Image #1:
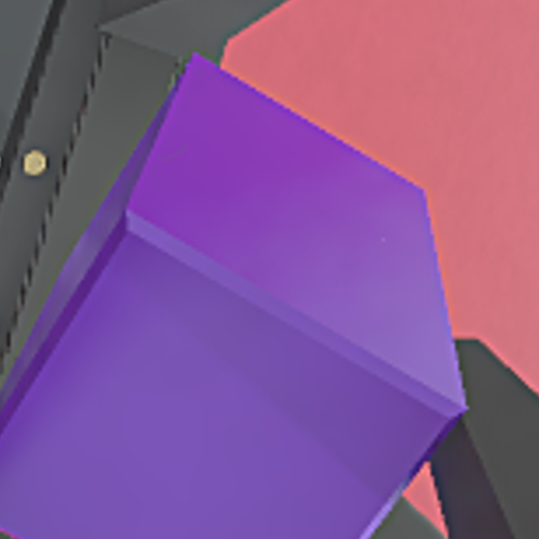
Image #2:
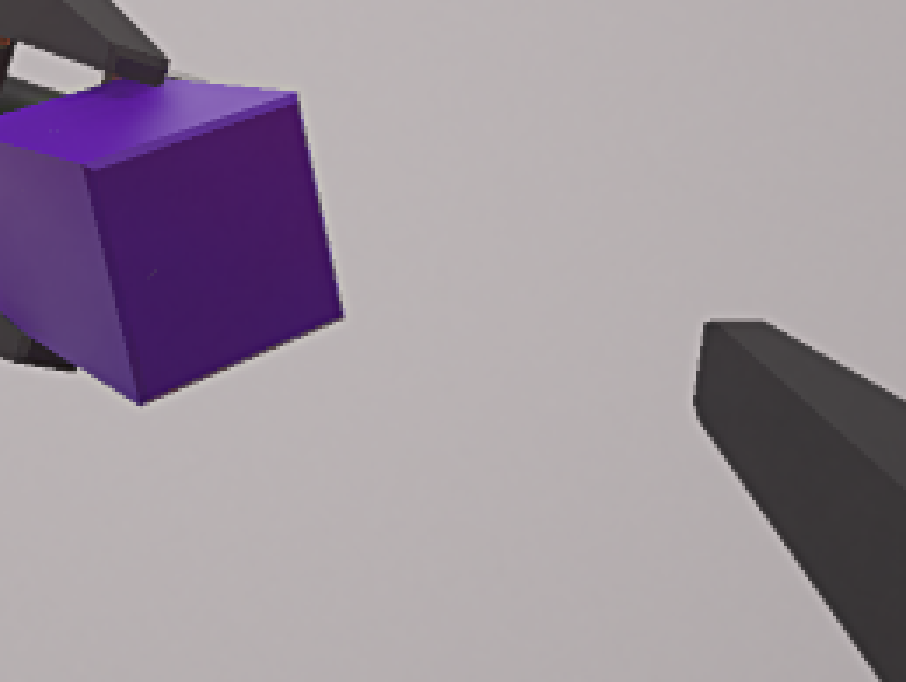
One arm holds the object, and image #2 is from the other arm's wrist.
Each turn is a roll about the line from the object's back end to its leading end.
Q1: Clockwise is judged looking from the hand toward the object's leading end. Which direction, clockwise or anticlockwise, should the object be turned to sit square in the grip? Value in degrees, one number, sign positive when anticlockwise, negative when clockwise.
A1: 30
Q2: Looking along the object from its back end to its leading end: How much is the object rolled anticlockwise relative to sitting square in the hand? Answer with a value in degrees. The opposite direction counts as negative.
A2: -30
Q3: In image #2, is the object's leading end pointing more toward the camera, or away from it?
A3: toward
